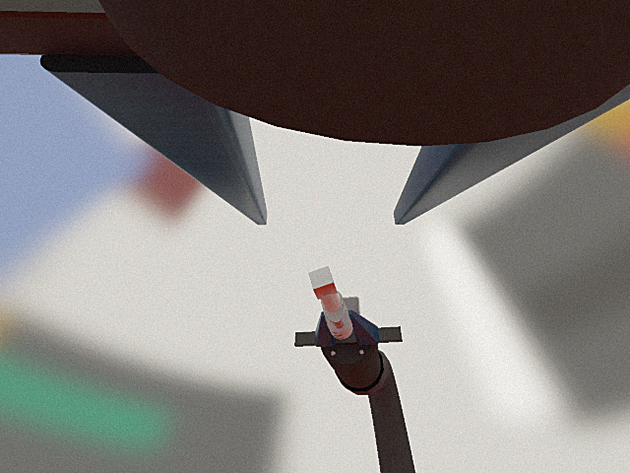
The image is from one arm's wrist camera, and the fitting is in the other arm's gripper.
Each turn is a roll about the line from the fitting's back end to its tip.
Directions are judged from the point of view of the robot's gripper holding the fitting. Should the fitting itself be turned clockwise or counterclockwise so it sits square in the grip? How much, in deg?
counterclockwise, 16 degrees

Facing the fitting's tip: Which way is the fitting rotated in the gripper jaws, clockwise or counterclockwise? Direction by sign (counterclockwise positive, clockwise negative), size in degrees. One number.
16
